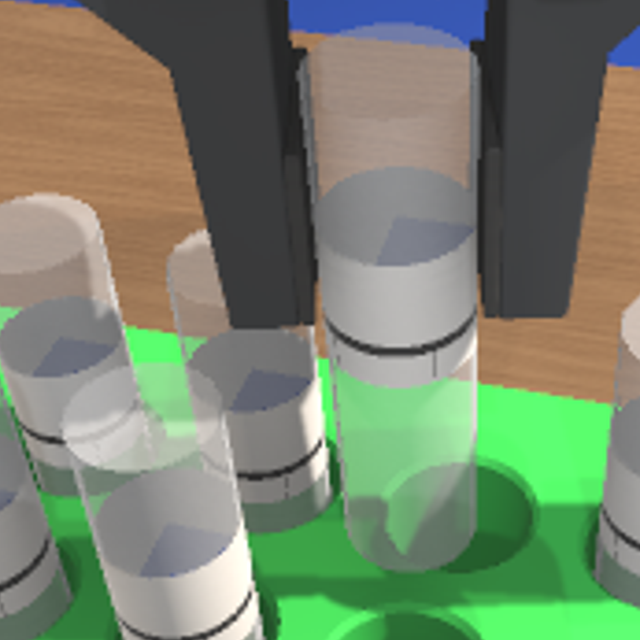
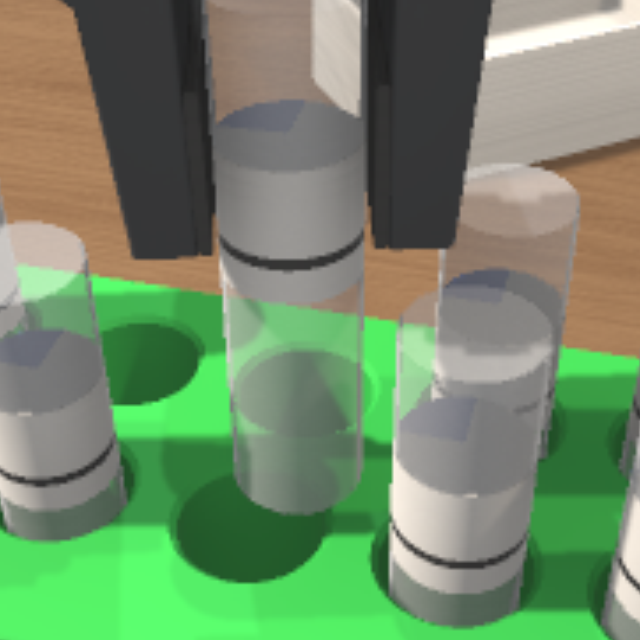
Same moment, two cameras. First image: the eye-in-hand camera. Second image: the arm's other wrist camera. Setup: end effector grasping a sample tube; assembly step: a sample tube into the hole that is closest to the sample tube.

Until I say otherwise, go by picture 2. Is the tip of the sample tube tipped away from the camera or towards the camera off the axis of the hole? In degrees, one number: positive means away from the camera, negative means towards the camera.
-2.3
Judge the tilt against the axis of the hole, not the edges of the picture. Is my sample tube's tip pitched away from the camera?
No.
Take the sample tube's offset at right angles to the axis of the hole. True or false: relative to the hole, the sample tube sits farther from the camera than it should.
True
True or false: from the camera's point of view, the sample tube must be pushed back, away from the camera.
False
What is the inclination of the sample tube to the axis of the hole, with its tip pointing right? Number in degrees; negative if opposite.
-0.3
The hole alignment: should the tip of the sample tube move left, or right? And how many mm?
6.5 mm left
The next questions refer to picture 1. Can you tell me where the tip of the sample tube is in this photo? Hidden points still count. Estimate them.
(411, 525)
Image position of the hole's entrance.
(458, 510)
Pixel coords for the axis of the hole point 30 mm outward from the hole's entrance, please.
(457, 335)
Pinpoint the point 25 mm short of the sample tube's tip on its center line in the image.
(404, 385)
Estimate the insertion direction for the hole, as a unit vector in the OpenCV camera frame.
[0.03, 0.72, 0.69]
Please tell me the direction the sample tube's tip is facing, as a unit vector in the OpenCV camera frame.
[0.04, 0.69, 0.72]
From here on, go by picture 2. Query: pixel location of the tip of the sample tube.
(298, 474)
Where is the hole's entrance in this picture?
(250, 519)
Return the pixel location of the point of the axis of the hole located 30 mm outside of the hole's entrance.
(237, 337)
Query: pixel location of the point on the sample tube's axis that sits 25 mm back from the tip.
(293, 317)
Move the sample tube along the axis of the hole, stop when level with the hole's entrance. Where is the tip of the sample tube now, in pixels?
(298, 490)
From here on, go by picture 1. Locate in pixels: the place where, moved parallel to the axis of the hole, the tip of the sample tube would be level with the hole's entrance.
(411, 540)
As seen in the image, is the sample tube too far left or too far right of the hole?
Too far left
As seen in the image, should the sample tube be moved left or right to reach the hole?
Right
